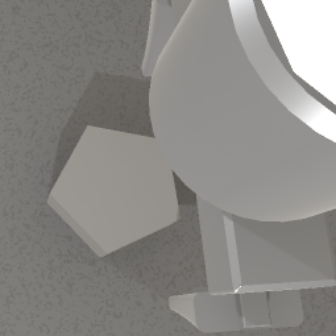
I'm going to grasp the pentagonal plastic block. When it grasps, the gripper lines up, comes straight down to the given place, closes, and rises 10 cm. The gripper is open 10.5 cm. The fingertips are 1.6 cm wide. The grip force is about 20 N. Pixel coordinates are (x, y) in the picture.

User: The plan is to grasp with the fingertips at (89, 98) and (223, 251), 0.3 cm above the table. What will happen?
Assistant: It slips out as the fingers close.
